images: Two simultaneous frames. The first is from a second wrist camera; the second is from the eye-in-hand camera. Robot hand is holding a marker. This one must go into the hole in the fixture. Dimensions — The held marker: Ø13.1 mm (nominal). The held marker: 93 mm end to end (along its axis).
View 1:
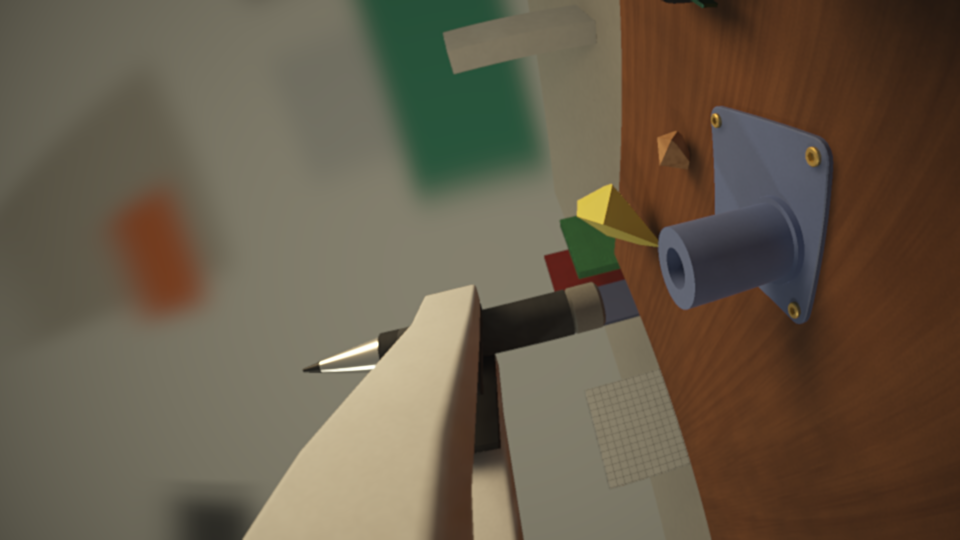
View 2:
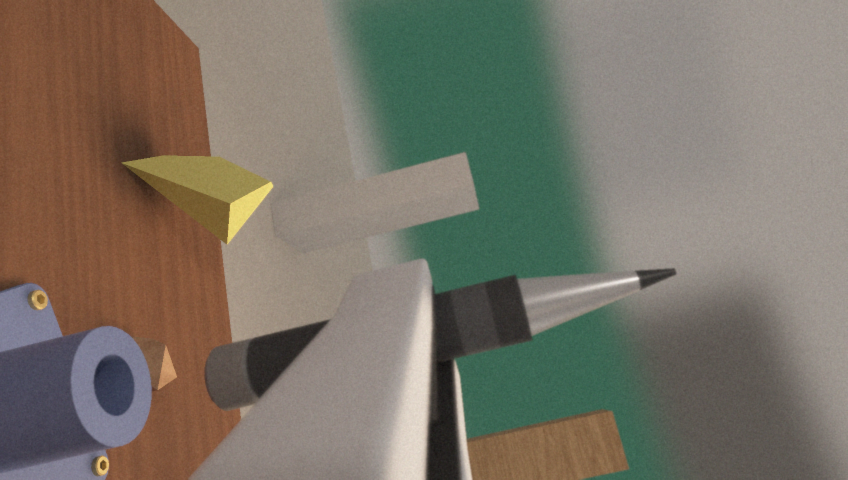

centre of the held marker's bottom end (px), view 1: (600, 303)
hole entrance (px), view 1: (675, 268)
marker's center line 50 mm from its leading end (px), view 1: (428, 345)
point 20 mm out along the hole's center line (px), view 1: (616, 284)
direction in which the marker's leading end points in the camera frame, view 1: [0.97, -0.24, -0.08]
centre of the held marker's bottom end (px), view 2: (218, 379)
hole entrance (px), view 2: (115, 384)
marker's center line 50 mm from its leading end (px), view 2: (457, 322)
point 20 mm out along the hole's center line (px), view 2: (199, 364)
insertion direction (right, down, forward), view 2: [-0.97, 0.24, 0.08]
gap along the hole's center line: 28 mm
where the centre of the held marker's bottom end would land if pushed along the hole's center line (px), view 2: (91, 409)
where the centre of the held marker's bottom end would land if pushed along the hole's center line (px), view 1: (688, 279)

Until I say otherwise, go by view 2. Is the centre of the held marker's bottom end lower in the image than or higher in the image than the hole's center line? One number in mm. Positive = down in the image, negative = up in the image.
4

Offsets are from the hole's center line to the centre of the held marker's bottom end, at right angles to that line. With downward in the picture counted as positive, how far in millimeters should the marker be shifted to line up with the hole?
-4 mm

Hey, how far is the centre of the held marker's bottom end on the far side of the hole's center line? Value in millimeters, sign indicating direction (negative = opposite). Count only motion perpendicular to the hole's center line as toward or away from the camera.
-8

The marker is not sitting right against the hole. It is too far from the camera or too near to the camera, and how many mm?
Too near to the camera, by 8 mm.
